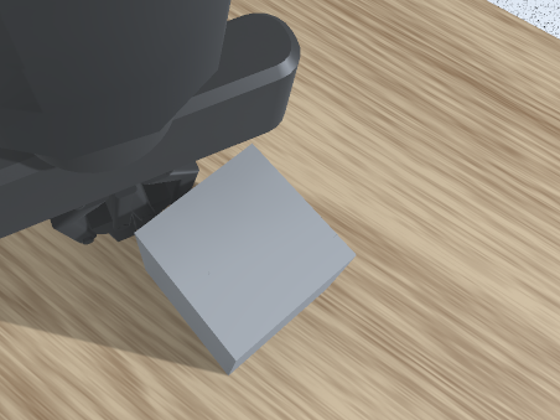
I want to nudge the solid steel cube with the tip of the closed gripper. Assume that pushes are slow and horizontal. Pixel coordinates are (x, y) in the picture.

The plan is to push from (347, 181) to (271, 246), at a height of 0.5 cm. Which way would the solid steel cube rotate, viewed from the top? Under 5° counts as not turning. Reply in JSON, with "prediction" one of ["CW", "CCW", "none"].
{"prediction": "none"}
